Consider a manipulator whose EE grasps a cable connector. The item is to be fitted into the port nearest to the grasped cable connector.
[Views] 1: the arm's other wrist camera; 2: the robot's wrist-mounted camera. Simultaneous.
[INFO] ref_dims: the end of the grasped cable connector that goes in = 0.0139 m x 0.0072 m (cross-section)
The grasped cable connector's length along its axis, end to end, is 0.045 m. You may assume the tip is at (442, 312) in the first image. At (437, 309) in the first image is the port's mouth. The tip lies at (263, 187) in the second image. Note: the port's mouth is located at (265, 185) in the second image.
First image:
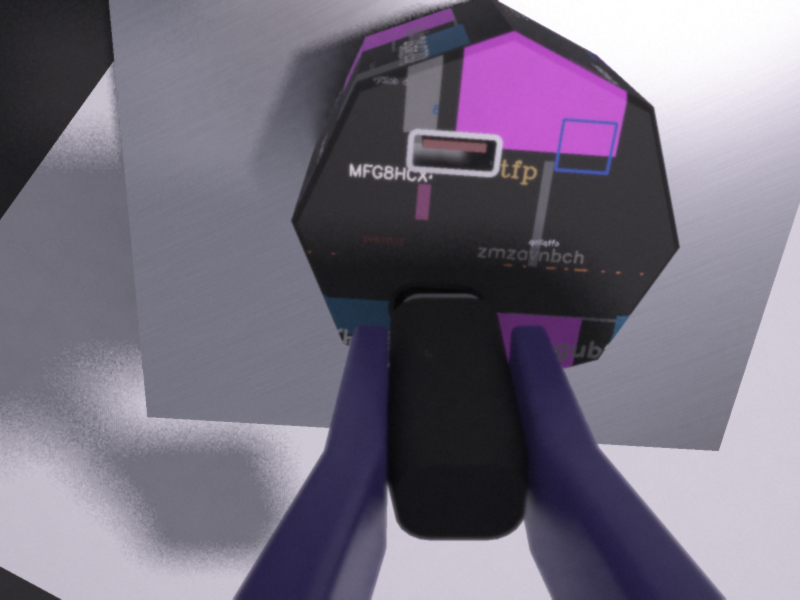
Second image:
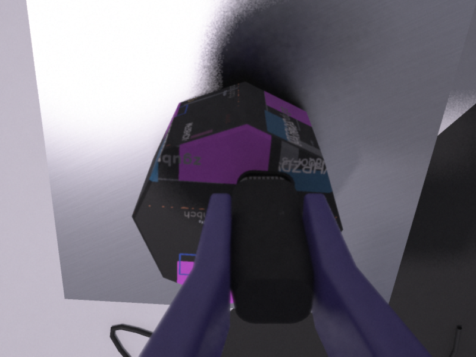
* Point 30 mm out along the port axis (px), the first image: (446, 417)
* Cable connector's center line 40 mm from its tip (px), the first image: (457, 473)
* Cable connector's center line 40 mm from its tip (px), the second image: (272, 283)
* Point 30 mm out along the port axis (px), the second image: (272, 250)
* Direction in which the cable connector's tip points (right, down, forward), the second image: [0.00, -0.47, 0.88]
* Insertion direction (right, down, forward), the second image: [0.00, -0.47, 0.88]
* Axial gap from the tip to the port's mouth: 1 mm
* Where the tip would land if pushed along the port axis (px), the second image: (262, 185)
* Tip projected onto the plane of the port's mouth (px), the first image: (442, 309)
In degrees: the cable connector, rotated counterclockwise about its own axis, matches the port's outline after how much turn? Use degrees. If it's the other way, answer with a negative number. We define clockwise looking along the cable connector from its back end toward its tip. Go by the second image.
-4
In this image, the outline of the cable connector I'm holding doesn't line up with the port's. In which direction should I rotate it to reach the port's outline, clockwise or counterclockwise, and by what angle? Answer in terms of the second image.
Clockwise, 4°.
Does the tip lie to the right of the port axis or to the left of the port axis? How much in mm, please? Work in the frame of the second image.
Left, 1 mm
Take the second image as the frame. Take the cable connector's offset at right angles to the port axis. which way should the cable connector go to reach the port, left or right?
right
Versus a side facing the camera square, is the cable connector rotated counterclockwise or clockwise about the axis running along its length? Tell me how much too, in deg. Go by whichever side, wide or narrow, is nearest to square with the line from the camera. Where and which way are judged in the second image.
Clockwise, 6°
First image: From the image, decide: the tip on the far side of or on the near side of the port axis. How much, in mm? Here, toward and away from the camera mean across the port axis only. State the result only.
0 mm
